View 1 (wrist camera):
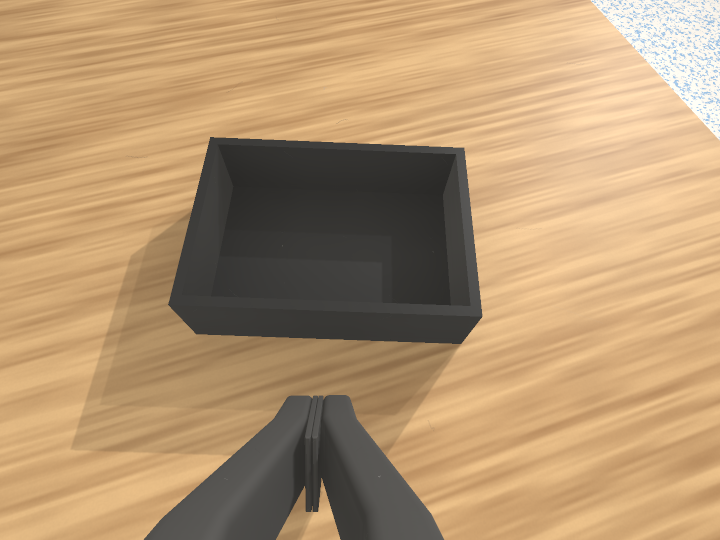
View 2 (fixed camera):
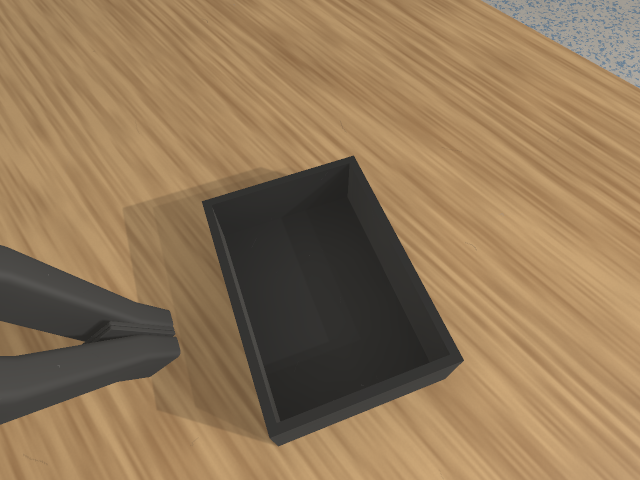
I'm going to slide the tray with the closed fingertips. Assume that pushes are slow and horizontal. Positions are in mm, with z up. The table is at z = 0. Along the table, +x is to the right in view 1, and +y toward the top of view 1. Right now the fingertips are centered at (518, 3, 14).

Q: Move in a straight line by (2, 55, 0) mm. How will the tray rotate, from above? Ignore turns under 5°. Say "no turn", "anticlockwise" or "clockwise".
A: no turn

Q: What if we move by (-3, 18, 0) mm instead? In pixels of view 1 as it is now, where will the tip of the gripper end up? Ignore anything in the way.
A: (313, 375)
